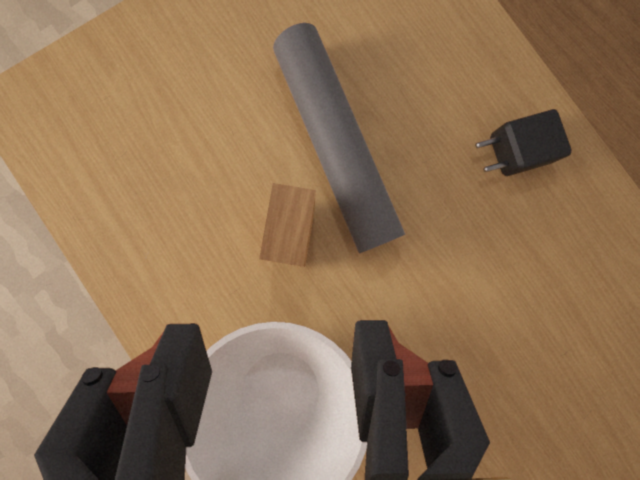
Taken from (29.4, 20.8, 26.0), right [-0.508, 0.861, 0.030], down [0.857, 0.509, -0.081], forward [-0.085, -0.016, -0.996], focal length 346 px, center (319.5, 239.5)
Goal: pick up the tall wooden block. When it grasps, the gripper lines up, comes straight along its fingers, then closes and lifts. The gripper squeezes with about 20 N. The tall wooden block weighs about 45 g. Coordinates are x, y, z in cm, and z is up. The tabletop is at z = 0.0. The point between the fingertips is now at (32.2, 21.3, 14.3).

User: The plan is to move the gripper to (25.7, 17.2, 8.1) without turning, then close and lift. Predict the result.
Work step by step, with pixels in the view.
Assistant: Open fingertips: (240, 171) and (332, 171)
Their height above the table: 8.1 cm
Way in: clear.
Between the pads: nothing. They close 0.2 cm short of it.
Answer: The fingers miss it, and close on air.

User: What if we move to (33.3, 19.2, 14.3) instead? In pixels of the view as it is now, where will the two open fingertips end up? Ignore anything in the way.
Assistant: (133, 346) and (280, 343)

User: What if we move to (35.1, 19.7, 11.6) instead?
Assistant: (151, 378) and (272, 376)

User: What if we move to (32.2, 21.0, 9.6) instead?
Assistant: (229, 321) and (333, 319)

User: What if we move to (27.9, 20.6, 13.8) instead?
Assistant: (258, 228) and (393, 226)
